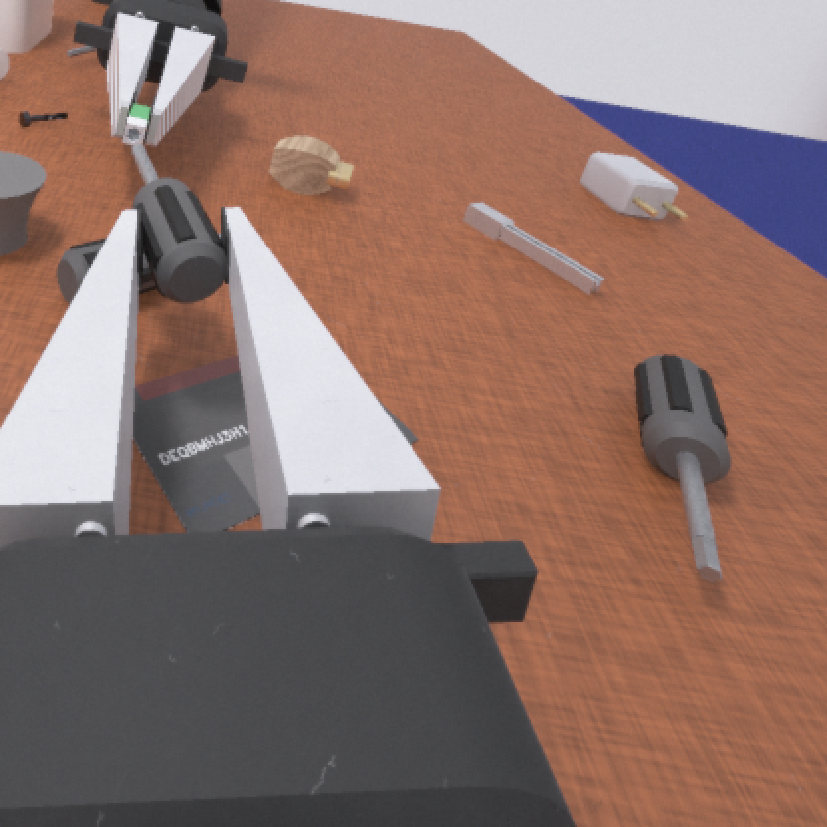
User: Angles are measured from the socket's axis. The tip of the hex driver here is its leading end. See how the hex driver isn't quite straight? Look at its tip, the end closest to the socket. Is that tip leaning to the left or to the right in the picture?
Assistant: Left

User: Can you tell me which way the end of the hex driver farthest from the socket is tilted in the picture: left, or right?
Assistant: Right

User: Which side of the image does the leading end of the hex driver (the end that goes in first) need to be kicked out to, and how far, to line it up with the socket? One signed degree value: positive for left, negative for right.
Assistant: -17.4°

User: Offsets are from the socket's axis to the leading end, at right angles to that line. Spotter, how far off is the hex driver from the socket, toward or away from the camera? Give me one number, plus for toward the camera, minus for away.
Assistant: -2.1 mm

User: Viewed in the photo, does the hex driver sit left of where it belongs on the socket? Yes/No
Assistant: No

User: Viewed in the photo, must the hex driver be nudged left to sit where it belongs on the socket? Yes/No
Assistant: Yes

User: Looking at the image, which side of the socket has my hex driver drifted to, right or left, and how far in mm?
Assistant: Right, 3.1 mm
